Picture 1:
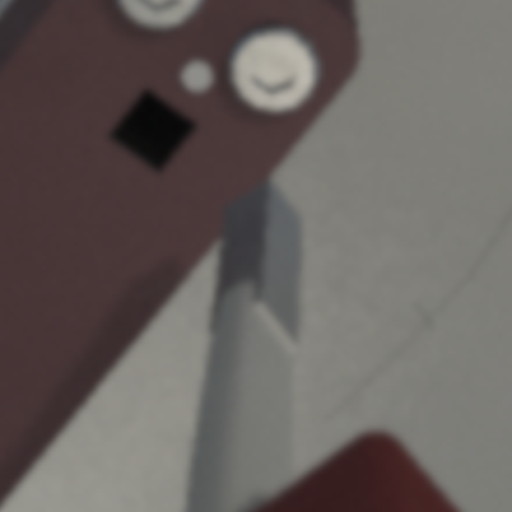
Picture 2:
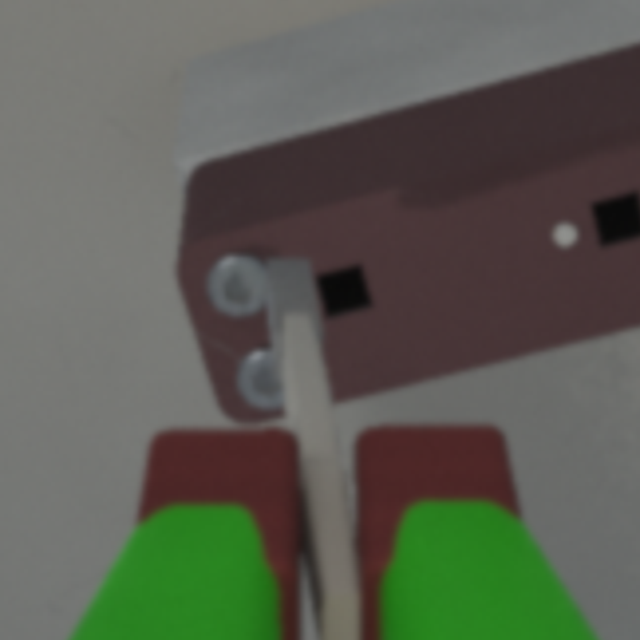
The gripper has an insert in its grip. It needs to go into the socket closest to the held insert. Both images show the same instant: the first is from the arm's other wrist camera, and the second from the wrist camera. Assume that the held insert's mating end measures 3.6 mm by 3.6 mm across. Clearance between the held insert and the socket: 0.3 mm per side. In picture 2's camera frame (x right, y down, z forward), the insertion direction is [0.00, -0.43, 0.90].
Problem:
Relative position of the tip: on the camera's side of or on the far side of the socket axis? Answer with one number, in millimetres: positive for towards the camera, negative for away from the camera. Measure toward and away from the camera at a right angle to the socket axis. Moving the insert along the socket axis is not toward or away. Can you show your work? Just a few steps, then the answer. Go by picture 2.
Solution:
Picture 2: tip at (287, 277), socket at (344, 291)
Picture 1: tip at (264, 212), socket at (152, 131)
Let g be the gap along the axis, d the offset away from picture 2's camera, and s the offset to the right in picture 2
s ≈ -4.9 mm
In picture 2 it looks -1.6 mm out along the axis: 0.37 g + 0.93 d + 0.03 s = -1.6
In picture 1 it looks 4.1 mm out along the axis: 0.36 g - 0.62 d + 0.7 s = 4.1
Solving: g = 10.8 mm, d = -5.9 mm
Answer: 5.9
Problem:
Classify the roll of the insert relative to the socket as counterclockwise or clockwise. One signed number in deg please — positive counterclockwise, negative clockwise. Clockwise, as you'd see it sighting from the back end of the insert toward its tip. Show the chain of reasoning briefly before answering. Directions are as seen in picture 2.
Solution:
Across its tip, its midline runs from (266, 277) to (308, 277)
Matched to the socket, that would run from (267, 283) to (307, 271)
So it's rolled about 17° clockwise
Answer: -17
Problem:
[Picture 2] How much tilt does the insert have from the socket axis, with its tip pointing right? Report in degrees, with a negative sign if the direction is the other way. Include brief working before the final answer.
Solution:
Tip at (287, 277)
50 mm back along its center line: (331, 562)
If it were straight, that would be at (292, 569)
The difference has a component of 39.1 px right
At about 16.15 px/mm, that's 39.1 / 16.15 = 2.4 mm
Its back end leans asin(2.4 / 50) = 3° that way, so its tip points left
Answer: -3
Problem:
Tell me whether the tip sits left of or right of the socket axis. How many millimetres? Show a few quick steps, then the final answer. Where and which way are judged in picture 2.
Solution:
Tip at (287, 277), socket at (344, 291)
Gap along the axis ≈ 10.9 mm
Pushed straight in, it lands at (286, 233)
Its miss has a component of 54.2 px left
Scale that way ≈ 11.05 px/mm
Offset = 54.2 / 11.05 = 4.9 mm
Answer: 4.9 mm left
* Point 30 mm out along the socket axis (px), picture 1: (126, 326)
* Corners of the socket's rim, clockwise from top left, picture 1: (146, 91), (194, 125), (158, 170), (110, 136)
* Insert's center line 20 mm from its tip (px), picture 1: (251, 368)
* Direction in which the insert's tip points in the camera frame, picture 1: [0.04, -0.26, 0.96]
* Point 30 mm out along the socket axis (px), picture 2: (356, 434)
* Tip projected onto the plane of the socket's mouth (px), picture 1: (264, 149)
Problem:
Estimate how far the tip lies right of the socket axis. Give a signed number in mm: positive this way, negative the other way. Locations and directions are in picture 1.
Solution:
7.6
